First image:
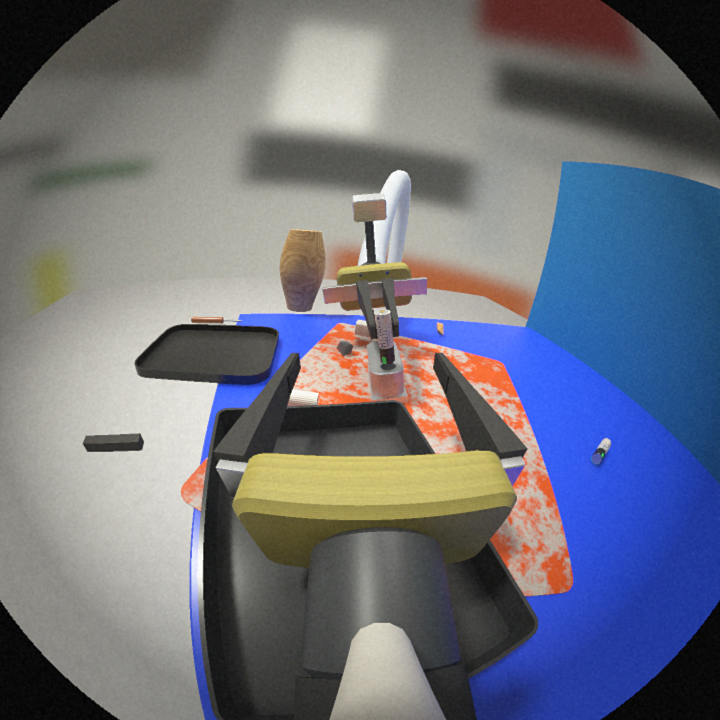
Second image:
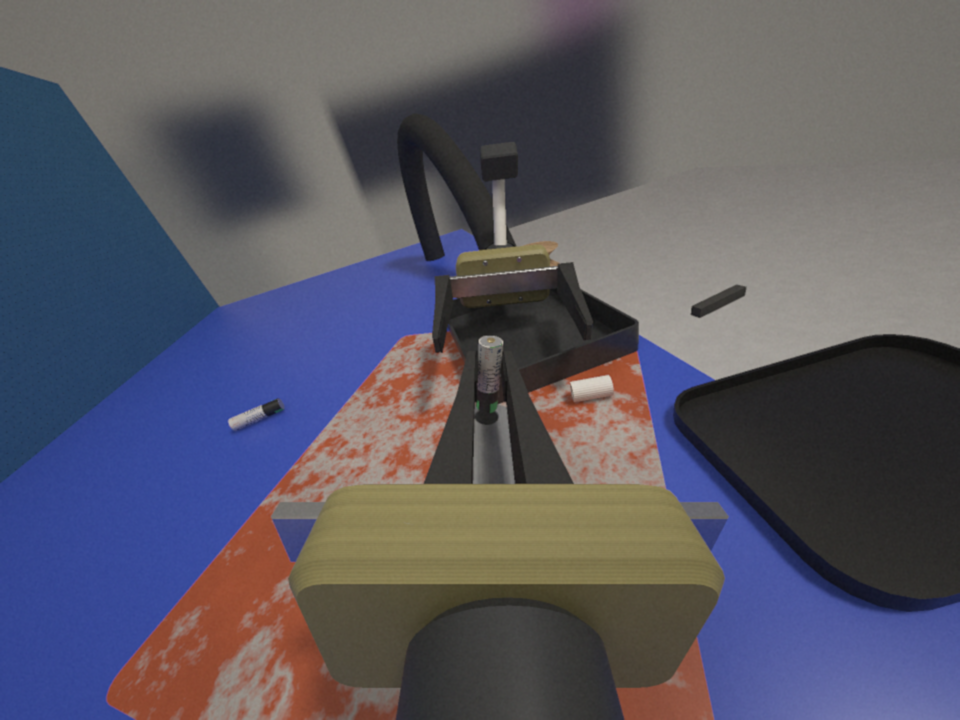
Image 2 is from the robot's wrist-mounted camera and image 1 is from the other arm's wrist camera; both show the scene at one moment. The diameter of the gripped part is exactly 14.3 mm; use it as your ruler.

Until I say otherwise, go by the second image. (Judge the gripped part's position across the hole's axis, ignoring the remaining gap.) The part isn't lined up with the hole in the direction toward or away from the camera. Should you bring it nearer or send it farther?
Nearer

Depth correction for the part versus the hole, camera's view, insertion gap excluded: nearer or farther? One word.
nearer

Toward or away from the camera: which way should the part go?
Toward the camera

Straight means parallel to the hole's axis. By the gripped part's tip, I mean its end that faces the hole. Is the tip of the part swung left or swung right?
It's swung left.

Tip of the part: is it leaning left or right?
Left.

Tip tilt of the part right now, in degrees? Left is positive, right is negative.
+2°
